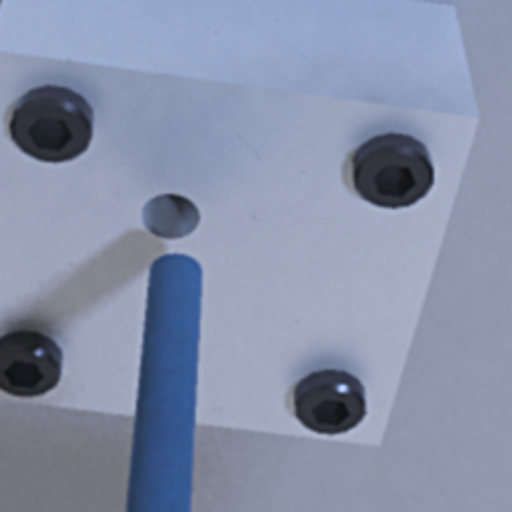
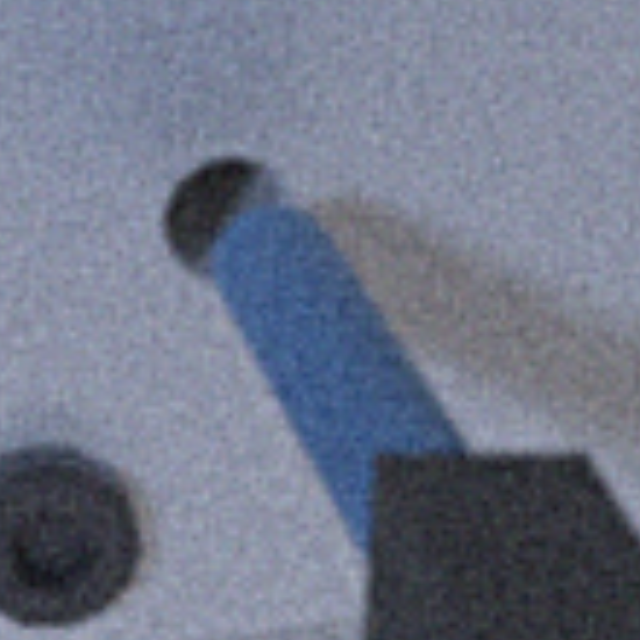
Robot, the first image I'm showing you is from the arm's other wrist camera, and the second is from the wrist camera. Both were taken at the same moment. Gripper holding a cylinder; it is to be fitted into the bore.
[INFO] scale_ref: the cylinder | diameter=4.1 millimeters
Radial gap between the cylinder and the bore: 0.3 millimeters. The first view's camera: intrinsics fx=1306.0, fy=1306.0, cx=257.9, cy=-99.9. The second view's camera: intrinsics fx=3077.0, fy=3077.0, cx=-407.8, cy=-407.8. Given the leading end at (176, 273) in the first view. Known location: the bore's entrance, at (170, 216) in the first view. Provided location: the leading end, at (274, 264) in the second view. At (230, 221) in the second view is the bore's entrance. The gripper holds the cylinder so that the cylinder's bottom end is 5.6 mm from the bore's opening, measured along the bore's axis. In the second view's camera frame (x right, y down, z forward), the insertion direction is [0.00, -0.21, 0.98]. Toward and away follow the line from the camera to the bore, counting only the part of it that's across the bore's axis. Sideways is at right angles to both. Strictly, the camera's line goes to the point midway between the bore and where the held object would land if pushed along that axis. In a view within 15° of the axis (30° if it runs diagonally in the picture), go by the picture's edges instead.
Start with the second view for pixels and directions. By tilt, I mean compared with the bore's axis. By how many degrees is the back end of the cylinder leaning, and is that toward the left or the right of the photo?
1.8°, toward the right.
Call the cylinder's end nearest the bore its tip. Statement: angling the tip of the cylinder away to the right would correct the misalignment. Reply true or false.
true
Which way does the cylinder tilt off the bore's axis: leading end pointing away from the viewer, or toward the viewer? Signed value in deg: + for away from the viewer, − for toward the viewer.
+0.4
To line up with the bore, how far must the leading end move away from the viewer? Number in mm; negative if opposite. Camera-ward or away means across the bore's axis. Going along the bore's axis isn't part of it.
+0.7
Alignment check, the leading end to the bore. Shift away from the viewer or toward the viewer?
away
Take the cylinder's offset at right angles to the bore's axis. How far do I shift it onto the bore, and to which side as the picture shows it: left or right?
0.6 mm to the left
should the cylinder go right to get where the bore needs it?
no
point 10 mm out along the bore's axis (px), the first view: (160, 311)
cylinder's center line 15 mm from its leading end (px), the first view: (163, 444)
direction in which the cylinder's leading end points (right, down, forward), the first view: [0.00, -0.50, 0.87]
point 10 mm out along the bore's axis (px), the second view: (296, 353)
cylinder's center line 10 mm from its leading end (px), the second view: (358, 403)
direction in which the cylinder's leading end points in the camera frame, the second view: [-0.02, -0.19, 0.98]
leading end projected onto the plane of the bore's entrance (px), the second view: (238, 195)
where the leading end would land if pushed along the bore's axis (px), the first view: (180, 222)
